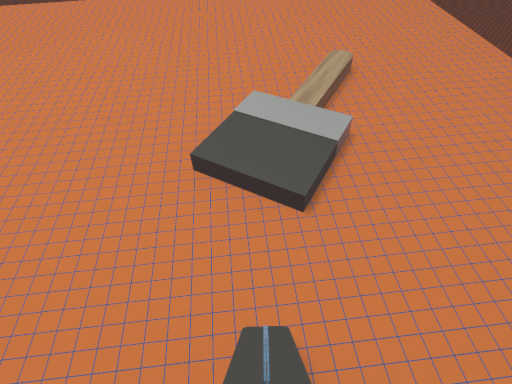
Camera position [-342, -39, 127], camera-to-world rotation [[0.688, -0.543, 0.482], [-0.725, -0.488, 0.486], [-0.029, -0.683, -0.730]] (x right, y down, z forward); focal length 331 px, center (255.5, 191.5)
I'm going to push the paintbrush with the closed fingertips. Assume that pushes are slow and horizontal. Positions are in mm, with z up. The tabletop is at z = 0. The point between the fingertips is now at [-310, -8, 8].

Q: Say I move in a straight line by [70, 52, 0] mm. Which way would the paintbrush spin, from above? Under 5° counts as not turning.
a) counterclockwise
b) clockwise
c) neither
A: c

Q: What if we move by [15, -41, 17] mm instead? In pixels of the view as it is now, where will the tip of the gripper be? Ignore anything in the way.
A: [411, 369]

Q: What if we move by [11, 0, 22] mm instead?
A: [288, 278]
